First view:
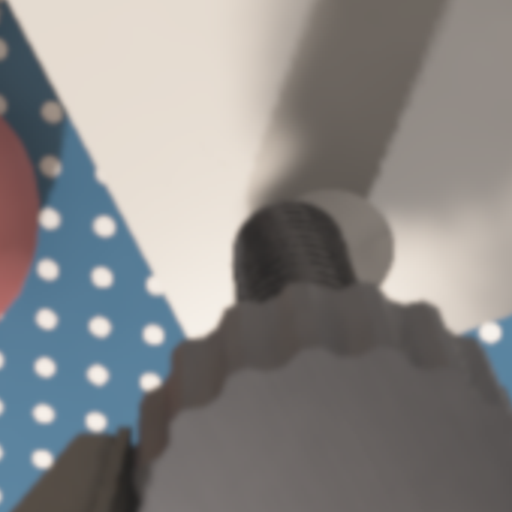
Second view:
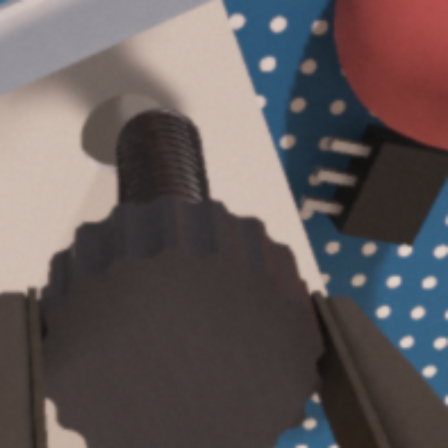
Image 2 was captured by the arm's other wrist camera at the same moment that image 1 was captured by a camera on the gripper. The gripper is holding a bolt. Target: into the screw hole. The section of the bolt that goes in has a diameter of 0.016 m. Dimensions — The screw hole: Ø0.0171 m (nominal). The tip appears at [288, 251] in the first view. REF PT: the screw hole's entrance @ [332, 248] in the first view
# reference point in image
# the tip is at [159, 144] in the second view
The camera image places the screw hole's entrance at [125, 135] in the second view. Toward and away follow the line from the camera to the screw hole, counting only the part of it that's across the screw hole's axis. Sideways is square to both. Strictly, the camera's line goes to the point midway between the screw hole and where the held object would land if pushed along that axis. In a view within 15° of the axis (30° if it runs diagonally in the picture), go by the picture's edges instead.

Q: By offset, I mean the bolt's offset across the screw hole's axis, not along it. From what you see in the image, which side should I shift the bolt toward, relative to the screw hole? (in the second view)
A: The left
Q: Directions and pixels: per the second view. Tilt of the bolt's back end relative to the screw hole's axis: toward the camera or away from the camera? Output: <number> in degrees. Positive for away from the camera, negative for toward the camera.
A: -6
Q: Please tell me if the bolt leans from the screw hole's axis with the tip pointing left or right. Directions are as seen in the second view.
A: right
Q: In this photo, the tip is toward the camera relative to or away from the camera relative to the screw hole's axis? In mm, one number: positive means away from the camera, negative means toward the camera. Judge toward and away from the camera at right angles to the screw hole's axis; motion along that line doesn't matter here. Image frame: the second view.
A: 3.0
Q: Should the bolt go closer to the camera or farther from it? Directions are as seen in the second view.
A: Closer
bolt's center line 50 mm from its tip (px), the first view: [325, 457]
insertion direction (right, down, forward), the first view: [0.11, -0.34, 0.93]
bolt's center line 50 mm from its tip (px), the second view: [172, 311]
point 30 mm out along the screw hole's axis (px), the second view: [167, 225]
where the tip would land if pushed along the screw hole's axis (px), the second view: [154, 136]
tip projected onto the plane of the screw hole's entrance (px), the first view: [291, 242]
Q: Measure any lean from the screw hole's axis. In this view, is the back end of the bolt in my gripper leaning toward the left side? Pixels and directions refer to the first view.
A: No
